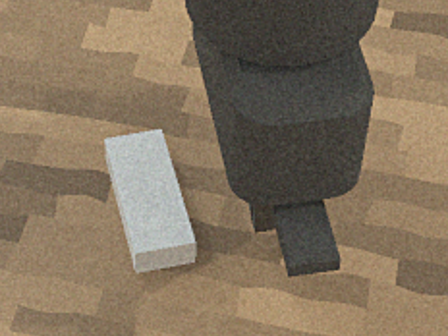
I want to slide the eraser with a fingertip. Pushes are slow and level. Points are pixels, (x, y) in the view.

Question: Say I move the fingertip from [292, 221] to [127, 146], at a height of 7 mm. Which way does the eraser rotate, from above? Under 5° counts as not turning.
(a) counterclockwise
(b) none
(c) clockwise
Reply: a
